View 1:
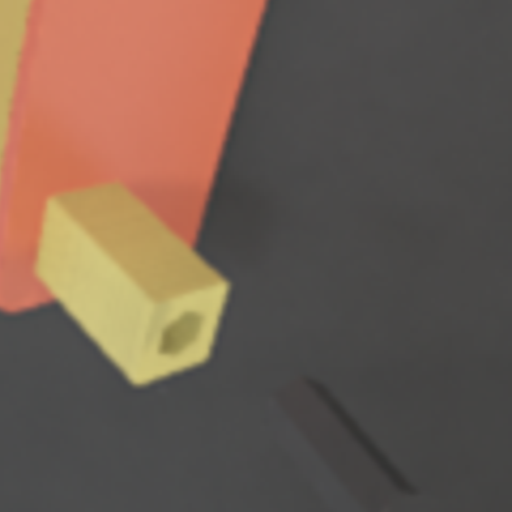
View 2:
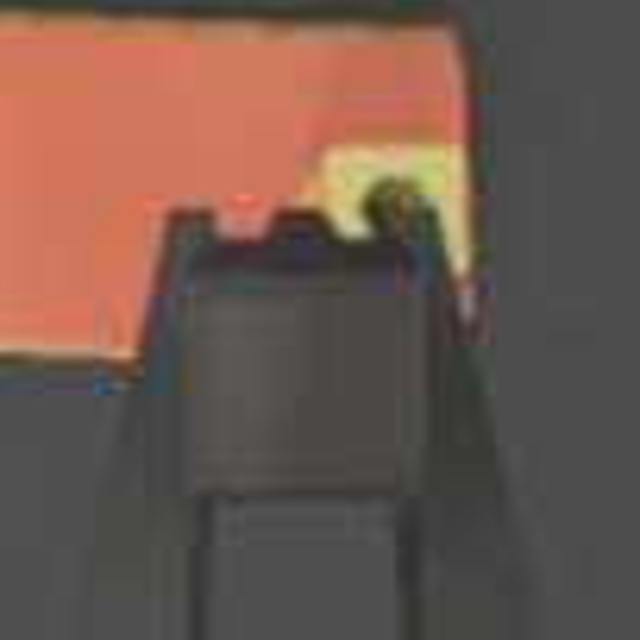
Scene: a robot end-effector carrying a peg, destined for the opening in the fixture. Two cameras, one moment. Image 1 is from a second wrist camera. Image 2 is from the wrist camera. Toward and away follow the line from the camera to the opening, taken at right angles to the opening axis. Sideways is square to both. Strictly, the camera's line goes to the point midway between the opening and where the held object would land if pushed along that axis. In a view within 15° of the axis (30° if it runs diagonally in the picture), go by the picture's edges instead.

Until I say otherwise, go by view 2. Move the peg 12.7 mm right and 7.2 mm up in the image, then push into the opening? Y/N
No. Tilt the peg's tail end 6° right and 15° up in the image, pivoting on its tip. Then make that move, and push it straight in.
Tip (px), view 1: [294, 403]
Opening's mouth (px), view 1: [181, 333]
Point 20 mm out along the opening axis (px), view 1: [277, 428]
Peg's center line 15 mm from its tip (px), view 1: [366, 491]
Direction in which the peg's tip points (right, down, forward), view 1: [-0.58, -0.50, 0.64]
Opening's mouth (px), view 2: [397, 210]
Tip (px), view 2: [301, 246]
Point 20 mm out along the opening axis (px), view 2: [434, 175]
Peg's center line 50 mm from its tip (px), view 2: [305, 366]
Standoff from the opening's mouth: 25.8 mm
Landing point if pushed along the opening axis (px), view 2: [273, 279]
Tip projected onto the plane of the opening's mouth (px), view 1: [157, 271]

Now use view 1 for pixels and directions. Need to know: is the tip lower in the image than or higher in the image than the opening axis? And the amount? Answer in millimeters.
Higher, 3.5 mm

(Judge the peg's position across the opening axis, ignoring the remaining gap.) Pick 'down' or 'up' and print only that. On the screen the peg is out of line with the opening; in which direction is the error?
up
